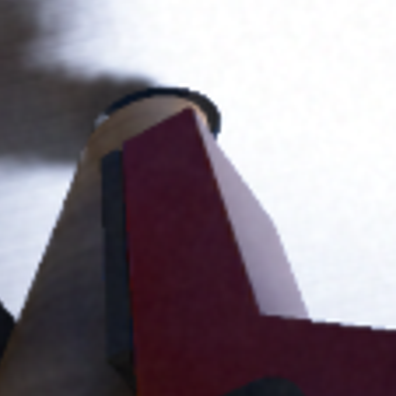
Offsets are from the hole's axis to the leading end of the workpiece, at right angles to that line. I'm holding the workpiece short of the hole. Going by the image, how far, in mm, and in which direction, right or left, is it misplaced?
1.3 mm, left
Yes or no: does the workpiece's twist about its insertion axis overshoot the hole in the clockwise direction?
No
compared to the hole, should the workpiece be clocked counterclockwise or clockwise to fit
clockwise
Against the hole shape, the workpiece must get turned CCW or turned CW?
CW
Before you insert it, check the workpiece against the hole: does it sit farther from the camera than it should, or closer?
Closer
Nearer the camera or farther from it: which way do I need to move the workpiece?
Farther from it.
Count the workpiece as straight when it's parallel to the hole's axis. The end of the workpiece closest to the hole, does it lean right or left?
It leans right.
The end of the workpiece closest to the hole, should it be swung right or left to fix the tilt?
It should be swung left.
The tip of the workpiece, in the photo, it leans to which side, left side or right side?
right
